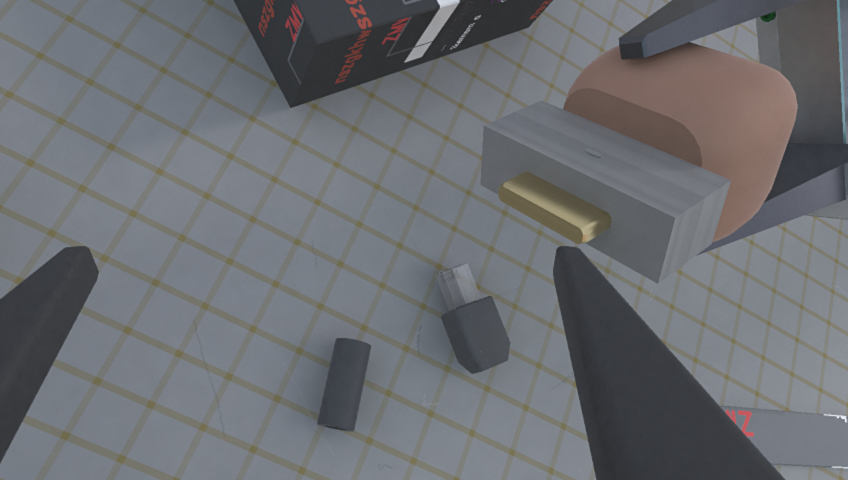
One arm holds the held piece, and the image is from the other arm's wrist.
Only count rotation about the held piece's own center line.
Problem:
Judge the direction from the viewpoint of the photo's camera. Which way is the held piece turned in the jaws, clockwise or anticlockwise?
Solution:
clockwise
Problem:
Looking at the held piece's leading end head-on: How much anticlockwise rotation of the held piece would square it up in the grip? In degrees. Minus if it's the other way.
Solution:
22
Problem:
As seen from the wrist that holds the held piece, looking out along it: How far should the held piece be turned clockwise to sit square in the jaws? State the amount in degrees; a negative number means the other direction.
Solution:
22
